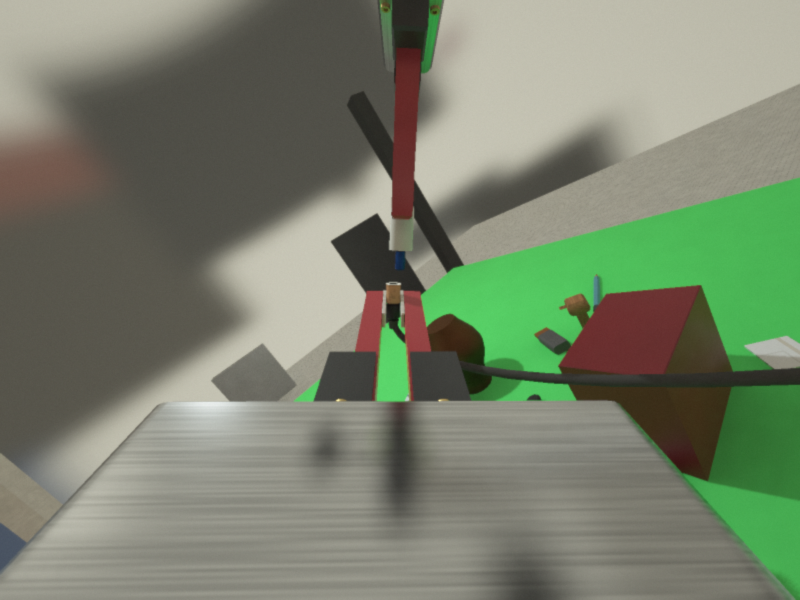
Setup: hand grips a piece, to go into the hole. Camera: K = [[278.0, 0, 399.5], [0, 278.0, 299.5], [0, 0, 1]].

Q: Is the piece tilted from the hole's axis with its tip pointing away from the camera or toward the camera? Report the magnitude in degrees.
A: Hard to tell from this view: probably between 25° toward and 3° away. I'd look again from closer, or from another side.

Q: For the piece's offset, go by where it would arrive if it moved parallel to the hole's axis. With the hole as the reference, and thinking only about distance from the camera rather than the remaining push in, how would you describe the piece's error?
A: Closer to the camera than the target

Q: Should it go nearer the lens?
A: No

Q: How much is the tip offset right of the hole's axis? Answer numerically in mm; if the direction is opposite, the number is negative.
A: 3.8

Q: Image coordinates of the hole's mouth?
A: [393, 283]

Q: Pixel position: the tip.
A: [399, 270]

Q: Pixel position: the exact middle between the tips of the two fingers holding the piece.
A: [401, 220]

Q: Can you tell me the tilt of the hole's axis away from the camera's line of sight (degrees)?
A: 80°

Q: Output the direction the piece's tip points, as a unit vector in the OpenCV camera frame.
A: [-0.04, 0.97, 0.23]

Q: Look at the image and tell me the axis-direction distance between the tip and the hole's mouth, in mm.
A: 11.7 mm

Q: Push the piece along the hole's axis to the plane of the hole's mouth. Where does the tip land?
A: [399, 290]

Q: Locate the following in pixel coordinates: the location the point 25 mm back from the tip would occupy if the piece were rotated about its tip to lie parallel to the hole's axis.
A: [400, 223]
